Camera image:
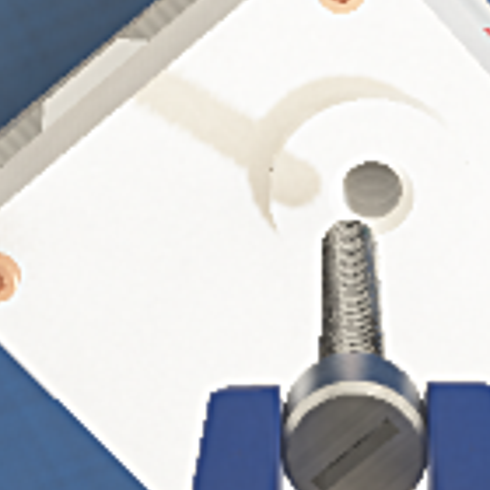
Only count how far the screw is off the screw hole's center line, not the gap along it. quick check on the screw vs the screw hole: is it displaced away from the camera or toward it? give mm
away from the camera, 2.2 mm
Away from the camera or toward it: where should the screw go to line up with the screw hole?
Toward it
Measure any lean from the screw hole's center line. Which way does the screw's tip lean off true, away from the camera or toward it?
Away
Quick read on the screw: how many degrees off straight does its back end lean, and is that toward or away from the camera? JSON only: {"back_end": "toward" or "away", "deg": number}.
{"back_end": "toward", "deg": 2}
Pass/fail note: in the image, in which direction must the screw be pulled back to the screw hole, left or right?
Right
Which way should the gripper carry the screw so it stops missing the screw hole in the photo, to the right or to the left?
It should carry it to the right.
